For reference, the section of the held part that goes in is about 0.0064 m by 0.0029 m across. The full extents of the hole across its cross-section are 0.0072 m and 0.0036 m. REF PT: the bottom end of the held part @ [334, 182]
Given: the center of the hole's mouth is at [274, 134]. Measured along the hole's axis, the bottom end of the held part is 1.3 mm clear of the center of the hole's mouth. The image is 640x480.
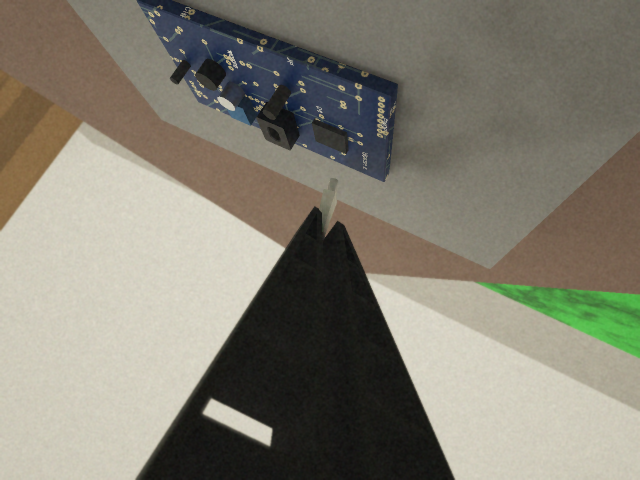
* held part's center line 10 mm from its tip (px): [326, 209]
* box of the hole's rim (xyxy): [267, 127, 280, 141]
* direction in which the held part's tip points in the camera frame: [0.27, -0.92, 0.27]
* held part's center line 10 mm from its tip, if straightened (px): [320, 207]
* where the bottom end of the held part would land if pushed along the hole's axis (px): [336, 178]

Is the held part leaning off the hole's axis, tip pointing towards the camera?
no

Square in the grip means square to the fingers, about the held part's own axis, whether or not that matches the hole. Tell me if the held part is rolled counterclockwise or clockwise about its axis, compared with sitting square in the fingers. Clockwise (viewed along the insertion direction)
counterclockwise

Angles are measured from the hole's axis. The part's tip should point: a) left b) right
b

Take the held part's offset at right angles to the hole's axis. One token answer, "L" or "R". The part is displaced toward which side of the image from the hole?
R

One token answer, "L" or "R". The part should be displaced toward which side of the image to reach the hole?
L

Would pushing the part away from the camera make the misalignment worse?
Yes

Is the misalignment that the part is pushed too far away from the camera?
Yes
